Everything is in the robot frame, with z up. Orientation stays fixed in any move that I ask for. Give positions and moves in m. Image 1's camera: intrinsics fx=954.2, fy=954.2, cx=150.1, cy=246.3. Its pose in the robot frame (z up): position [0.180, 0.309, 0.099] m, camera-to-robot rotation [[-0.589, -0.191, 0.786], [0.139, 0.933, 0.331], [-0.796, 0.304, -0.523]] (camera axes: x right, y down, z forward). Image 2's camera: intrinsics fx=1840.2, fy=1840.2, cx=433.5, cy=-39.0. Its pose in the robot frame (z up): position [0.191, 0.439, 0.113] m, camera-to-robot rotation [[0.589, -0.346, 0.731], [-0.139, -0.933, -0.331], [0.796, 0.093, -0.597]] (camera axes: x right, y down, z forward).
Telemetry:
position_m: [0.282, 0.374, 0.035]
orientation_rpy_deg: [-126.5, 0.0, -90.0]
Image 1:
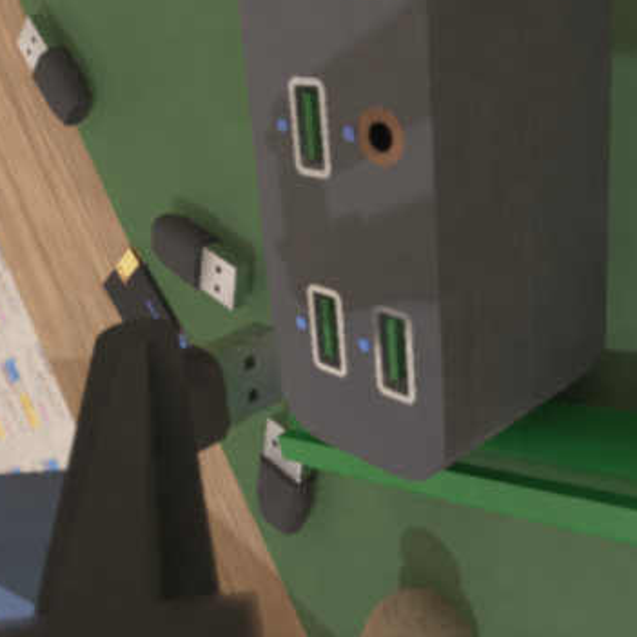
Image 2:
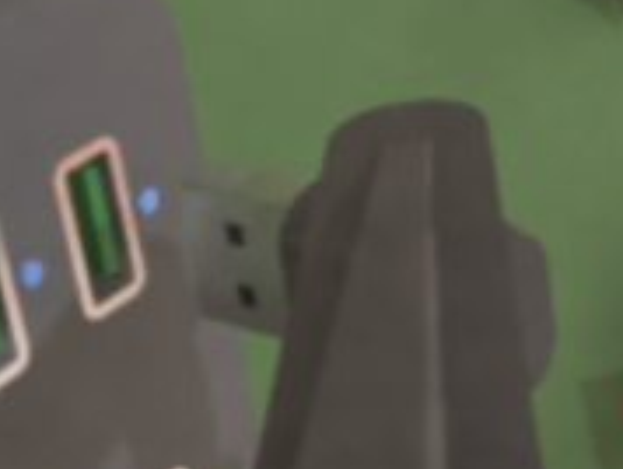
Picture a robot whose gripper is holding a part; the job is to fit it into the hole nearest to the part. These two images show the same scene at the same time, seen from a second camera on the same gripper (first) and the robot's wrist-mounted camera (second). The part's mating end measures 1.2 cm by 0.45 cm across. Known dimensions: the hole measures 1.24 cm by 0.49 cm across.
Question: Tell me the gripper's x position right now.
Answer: 0.282
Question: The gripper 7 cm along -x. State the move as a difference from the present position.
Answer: [-0.070, 0.000, 0.000]
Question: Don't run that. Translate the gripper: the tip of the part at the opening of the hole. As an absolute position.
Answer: [0.281, 0.373, 0.024]
